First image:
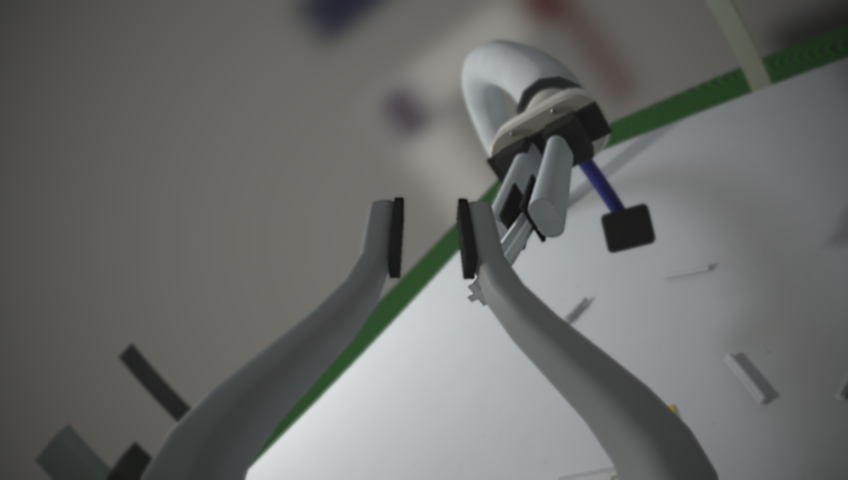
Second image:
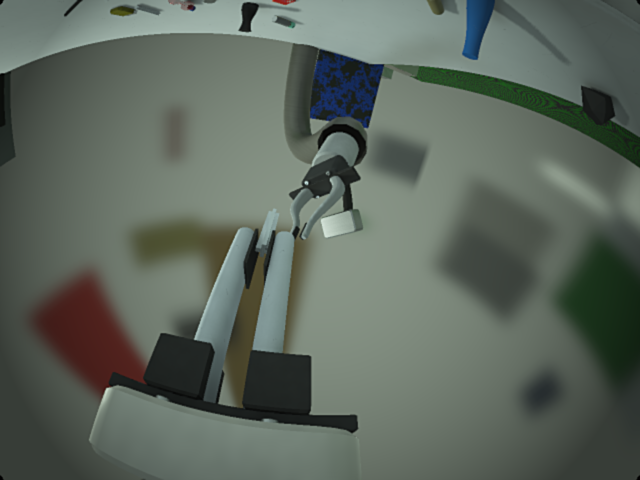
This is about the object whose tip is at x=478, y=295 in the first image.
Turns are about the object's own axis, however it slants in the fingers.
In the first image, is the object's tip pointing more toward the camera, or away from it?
toward

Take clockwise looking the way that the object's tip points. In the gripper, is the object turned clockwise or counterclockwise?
clockwise
